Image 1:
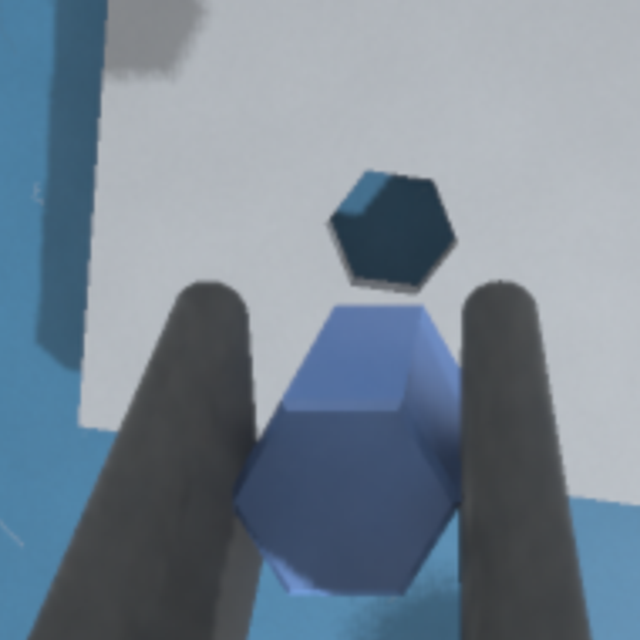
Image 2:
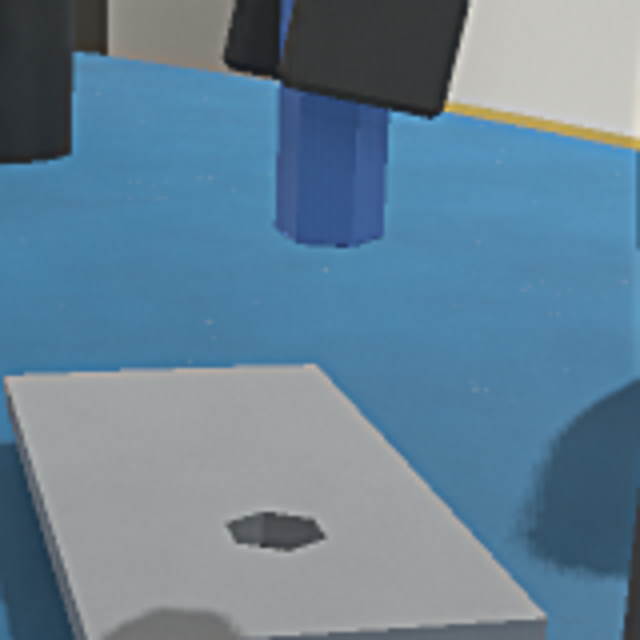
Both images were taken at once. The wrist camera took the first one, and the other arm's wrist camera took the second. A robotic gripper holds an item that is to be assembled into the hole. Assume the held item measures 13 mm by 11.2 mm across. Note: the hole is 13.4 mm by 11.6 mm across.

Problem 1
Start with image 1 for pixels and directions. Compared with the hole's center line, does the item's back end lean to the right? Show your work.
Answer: Tip at [380, 378]
20 mm back along its center line: [357, 453]
If it were straight, that would be at [368, 461]
The difference has a component of 11.2 px to the left
At about 16.45 px/mm, that's 11.2 / 16.45 = 0.7 mm
Its back end leans asin(0.7 / 20) = 2° that way, so its tip points to the right
Final answer: no
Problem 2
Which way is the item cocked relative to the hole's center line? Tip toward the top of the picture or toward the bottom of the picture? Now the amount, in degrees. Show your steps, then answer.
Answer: Tip at [380, 378]
20 mm back along its center line: [357, 453]
If it were straight, that would be at [368, 461]
The difference has a component of 7.7 px toward the top of the picture
At about 15.67 px/mm, that's 7.7 / 15.67 = 0.5 mm
Its back end leans asin(0.5 / 20) = 1° that way, so its tip points toward the bottom of the picture
Final answer: down, 1°
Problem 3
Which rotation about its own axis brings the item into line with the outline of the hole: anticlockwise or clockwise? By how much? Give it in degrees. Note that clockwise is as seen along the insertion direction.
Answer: clockwise, 8°
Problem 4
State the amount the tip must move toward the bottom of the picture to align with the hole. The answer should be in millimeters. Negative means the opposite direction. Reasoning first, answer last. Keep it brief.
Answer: Tip at [380, 378], hole at [391, 233]
Gap along the axis ≈ 37.4 mm
Pushed straight in, it lands at [393, 284]
Its miss has a component of 51.3 px toward the bottom of the picture
Scale that way ≈ 9.95 px/mm
Offset = 51.3 / 9.95 = 5.2 mm
Final answer: -5.2
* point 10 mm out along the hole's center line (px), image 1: [389, 249]
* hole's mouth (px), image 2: [275, 530]
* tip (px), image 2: [328, 235]
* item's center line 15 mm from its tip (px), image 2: [333, 112]
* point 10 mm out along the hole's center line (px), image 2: [279, 455]
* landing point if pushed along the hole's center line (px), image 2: [313, 526]
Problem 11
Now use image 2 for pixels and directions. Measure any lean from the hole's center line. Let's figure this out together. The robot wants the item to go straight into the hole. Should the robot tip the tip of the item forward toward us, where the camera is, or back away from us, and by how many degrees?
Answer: Forward toward us, 2 degrees.
